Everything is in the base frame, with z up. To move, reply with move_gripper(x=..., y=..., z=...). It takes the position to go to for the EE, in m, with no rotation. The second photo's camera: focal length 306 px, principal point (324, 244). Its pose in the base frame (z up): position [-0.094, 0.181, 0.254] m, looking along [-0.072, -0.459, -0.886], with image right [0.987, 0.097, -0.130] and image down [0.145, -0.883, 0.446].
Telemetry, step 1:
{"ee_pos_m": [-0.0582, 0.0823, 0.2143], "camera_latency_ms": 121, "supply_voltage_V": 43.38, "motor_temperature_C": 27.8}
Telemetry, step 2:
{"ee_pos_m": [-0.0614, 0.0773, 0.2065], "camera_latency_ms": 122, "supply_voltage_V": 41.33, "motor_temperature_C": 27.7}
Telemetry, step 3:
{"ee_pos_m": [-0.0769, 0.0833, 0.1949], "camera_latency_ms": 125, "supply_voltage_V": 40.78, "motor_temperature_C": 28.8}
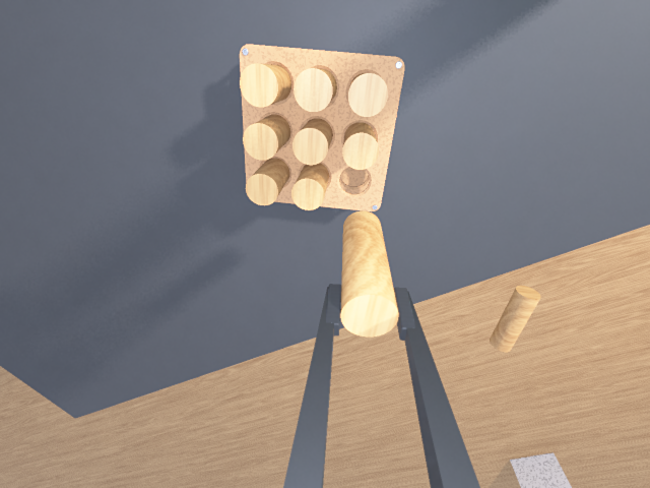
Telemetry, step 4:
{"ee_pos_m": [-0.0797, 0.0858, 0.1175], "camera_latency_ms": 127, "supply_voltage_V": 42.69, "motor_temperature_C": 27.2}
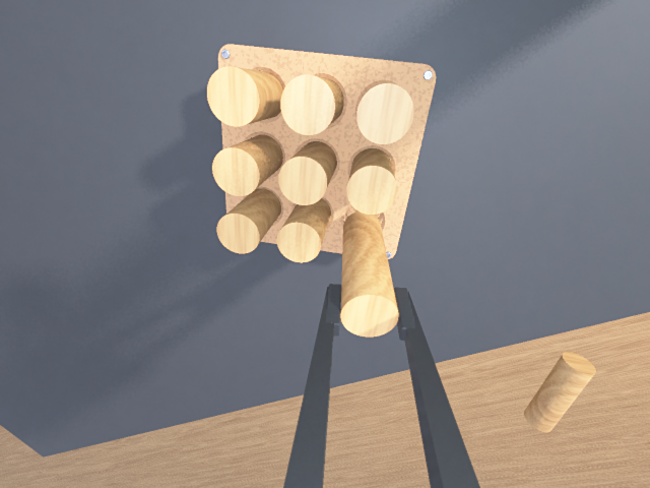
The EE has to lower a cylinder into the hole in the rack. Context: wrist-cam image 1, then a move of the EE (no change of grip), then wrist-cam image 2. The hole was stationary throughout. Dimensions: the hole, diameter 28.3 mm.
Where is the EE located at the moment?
[-0.0797, 0.0858, 0.1175]

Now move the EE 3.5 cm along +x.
move_gripper(x=-0.0447, y=0.0858, z=0.1175)
